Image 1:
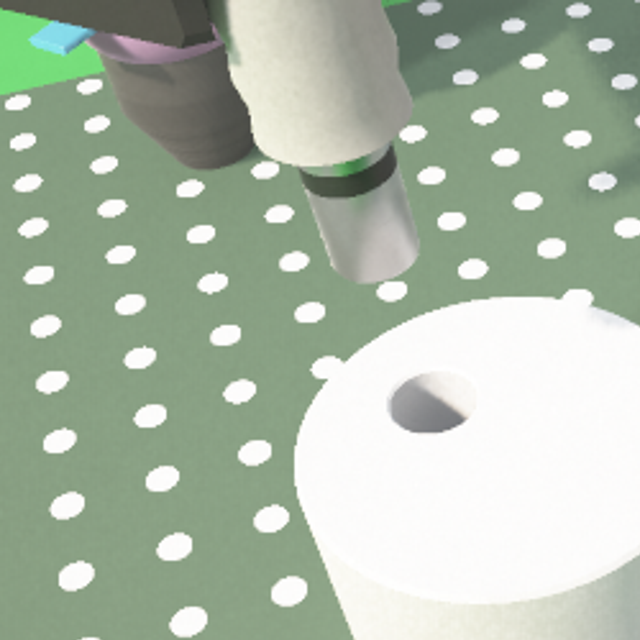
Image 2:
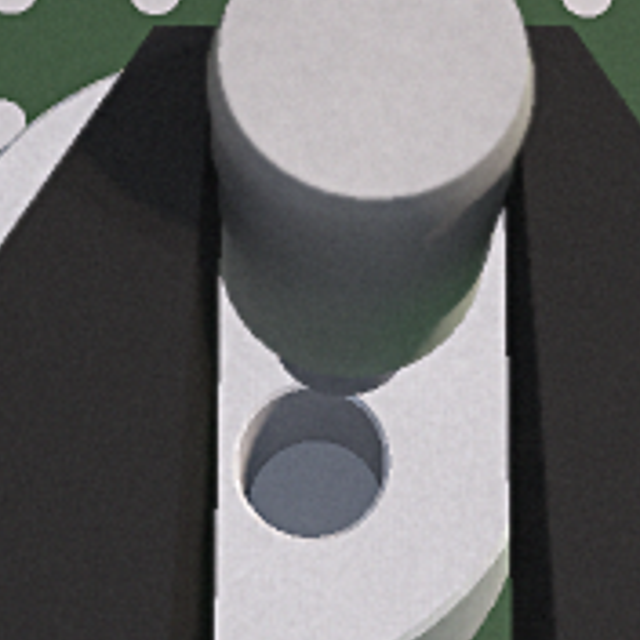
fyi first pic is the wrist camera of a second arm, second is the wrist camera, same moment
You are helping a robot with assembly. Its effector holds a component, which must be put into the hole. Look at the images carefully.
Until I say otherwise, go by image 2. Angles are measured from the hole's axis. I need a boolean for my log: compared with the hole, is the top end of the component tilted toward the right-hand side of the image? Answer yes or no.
yes
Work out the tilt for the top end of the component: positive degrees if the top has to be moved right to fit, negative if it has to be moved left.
-2°
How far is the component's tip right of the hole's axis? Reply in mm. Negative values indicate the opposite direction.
3
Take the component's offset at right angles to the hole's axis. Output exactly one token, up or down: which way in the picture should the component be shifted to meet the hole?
down
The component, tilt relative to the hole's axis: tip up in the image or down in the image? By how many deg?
up, 1°
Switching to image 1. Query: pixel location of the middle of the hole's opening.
(433, 399)
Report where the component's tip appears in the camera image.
(376, 254)
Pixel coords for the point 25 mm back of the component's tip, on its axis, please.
(314, 57)
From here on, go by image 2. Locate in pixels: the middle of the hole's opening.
(310, 460)
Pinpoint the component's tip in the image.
(342, 323)
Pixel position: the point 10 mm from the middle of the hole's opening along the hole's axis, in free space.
(308, 429)
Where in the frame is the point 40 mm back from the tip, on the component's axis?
(365, 118)
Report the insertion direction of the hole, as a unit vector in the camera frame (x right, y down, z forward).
[0.00, 0.50, 0.86]
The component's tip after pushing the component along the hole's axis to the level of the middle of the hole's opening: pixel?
(345, 423)
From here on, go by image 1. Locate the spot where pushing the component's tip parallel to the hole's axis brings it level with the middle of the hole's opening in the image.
(419, 420)
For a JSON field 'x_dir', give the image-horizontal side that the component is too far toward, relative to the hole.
left
